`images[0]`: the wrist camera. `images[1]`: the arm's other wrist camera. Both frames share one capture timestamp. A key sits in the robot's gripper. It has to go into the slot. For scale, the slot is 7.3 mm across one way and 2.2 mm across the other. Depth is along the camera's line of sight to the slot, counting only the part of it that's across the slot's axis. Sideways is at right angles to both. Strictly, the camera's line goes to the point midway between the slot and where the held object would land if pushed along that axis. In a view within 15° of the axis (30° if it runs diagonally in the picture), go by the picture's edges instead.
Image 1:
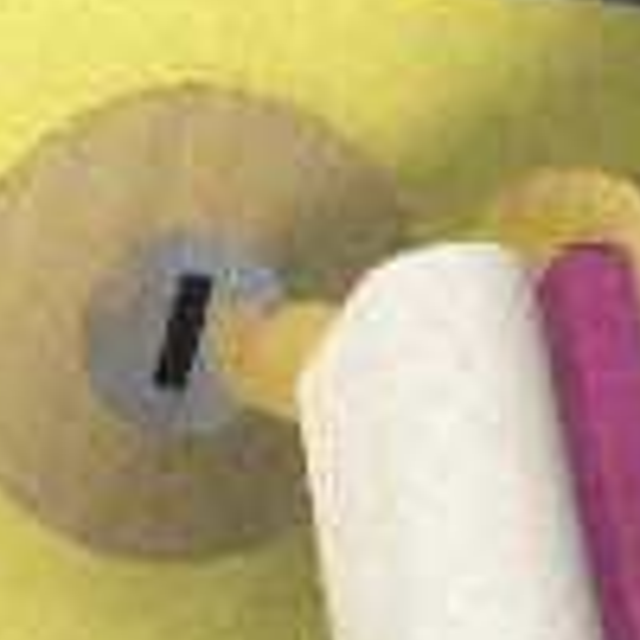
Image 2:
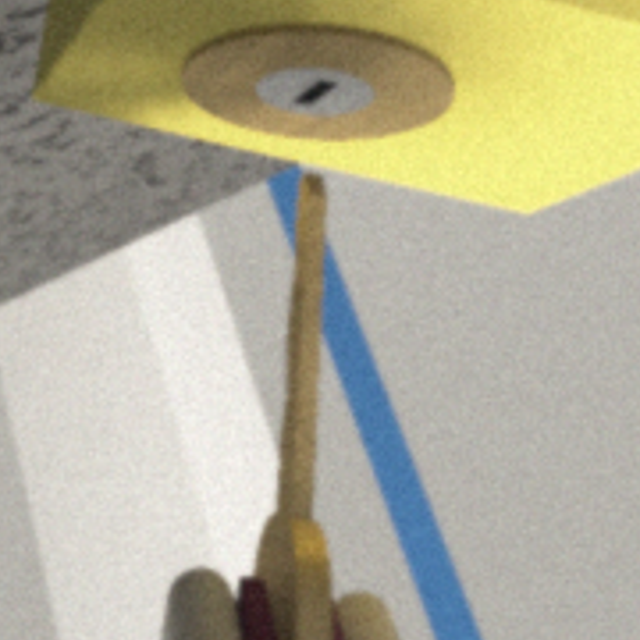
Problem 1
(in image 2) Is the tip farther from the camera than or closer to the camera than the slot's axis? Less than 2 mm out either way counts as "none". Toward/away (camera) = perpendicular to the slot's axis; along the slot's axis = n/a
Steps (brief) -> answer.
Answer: Image 2: tip at (310, 176), slot at (314, 92)
Image 1: tip at (226, 325), slot at (183, 332)
Let g be the gap along the axis, d the offset away from image 2's camera, and s the offset to the right in image 2
s ≈ -0.4 mm
In image 2 it looks 8.7 mm out along the axis: 0.92 g + 0.39 d = 8.7
In image 1 it looks -1.4 mm across the axis (down is positive): -0.77 d + 0.63 s = -1.4
Solving: g = 8.8 mm, d = 1.5 mm
Answer: none

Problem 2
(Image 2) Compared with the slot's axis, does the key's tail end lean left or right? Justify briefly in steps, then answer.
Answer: Tip at (310, 176)
30 mm back along its center line: (293, 507)
If it were straight, that would be at (311, 510)
The difference has a component of 18.1 px left
At about 11.37 px/mm, that's 18.1 / 11.37 = 1.6 mm
Its tail end leans asin(1.6 / 30) = 3° that way, so its tip points right
Answer: left
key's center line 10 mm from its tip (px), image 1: (289, 343)
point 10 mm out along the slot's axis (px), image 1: (229, 354)
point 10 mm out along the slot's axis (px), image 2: (314, 182)
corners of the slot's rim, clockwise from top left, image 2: (291, 101), (320, 79), (338, 83), (309, 105)
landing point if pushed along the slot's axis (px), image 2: (310, 97)
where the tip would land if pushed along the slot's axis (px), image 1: (185, 307)
